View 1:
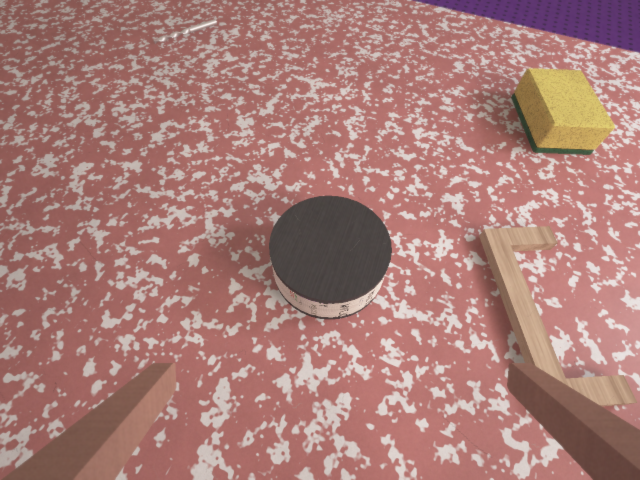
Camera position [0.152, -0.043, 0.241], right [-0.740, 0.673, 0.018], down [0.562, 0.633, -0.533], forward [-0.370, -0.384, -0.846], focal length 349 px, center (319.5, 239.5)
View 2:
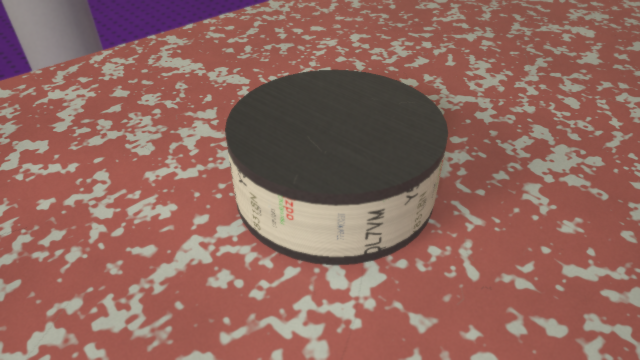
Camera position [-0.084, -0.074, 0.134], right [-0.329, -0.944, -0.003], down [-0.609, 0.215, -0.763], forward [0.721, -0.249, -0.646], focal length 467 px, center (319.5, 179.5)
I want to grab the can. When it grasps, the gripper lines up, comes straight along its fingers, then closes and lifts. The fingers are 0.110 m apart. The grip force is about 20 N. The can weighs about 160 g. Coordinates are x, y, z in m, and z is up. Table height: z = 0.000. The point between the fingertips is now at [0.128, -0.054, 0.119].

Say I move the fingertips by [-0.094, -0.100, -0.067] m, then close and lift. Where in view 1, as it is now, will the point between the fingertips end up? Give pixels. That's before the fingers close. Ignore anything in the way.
[332, 188]

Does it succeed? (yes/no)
no
